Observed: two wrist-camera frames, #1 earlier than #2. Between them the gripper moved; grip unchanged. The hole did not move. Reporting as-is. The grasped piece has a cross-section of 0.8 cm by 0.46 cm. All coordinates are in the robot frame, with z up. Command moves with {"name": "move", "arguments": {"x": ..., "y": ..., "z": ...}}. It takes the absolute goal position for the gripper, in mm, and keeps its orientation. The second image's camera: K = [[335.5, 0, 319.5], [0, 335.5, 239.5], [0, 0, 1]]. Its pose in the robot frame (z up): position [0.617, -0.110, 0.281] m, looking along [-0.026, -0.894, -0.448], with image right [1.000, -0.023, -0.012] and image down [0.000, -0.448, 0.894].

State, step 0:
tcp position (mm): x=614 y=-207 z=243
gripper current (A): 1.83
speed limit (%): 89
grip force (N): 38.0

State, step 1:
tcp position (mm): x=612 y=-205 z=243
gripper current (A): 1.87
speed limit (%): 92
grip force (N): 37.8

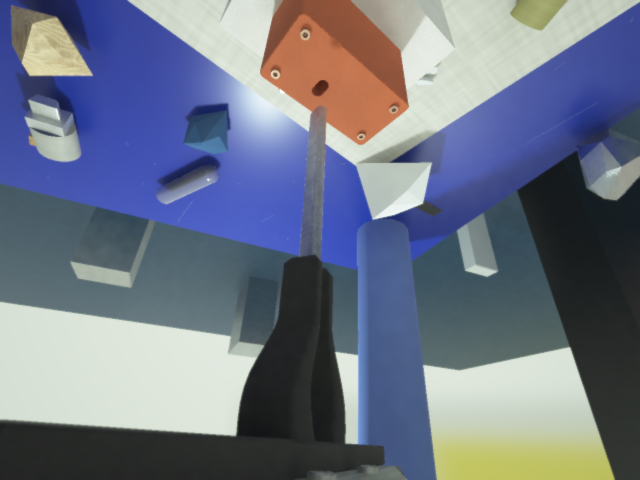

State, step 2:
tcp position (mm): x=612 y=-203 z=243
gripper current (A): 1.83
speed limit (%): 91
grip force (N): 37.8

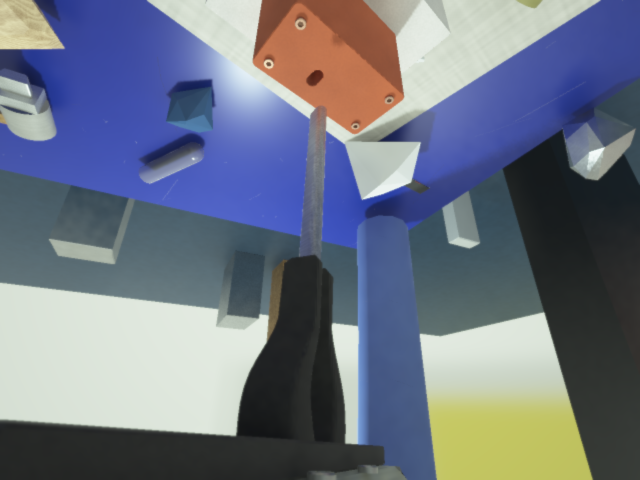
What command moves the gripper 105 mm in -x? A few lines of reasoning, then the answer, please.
Now at x=612 y=-203 z=243
Move by x=-105 y=0 z=0
x: 612 - 105 = 507
y: -203 + 0 = -203
z: 243 + 0 = 243
Final answer: {"name": "move", "arguments": {"x": 507, "y": -203, "z": 243}}

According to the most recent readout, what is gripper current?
1.83 A
